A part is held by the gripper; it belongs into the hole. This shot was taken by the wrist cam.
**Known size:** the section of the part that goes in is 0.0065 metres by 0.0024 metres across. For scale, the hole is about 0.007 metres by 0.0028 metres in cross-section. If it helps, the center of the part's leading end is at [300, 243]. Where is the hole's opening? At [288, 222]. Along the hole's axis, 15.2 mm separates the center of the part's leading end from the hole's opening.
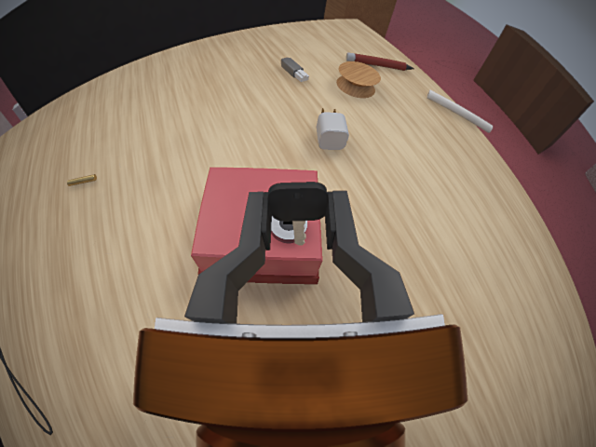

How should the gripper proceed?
Swing the part's tail end 7 degrees right, pivoting on its tip. Move the part 9 mm left and 22 mm away from the camera. Then push it straight in.
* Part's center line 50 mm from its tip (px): [297, 190]
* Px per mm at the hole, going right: 1.5
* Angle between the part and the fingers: 90 degrees
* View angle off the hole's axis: 31 degrees
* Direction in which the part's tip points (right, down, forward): [0.04, 0.51, 0.86]
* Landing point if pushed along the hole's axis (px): [298, 254]
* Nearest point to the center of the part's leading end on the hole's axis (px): [289, 210]
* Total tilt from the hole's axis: 7 degrees
